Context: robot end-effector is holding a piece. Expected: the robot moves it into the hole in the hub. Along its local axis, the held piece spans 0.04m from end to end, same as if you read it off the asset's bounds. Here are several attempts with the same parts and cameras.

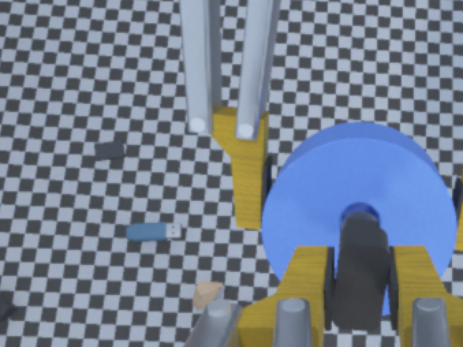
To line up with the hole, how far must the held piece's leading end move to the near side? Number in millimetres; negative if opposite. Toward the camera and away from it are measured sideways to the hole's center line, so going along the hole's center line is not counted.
0.0
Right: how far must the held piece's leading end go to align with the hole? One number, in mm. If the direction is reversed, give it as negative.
0.0
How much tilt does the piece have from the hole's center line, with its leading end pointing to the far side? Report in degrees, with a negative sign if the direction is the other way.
0.0
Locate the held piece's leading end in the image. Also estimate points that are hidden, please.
(360, 229)
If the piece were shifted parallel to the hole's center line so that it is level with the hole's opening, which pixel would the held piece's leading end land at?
(360, 222)

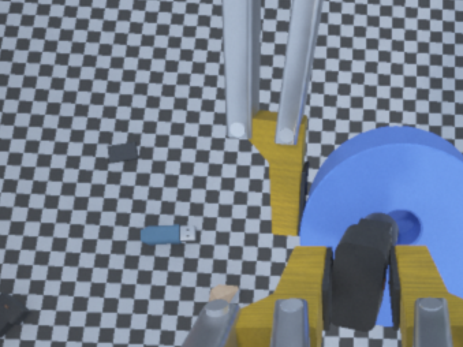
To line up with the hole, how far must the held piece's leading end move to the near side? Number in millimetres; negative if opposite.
-1.4
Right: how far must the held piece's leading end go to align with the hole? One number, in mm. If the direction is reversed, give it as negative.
6.9
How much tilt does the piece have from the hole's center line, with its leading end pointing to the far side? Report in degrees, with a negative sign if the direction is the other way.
2.0
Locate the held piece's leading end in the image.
(379, 230)
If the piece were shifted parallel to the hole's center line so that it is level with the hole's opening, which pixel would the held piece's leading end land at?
(379, 228)
